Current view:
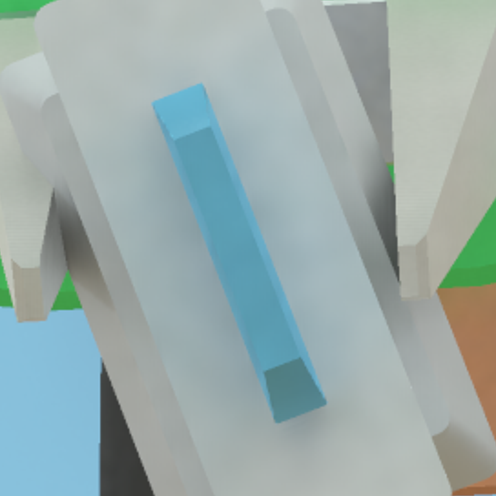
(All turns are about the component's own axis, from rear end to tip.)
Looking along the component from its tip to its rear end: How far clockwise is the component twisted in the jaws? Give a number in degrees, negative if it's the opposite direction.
-17.9
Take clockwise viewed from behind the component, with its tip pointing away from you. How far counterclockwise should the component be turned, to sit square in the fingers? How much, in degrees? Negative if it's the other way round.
17.9
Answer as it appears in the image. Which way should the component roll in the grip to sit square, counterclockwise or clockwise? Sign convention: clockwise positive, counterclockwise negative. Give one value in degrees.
17.9
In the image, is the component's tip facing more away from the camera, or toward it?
toward
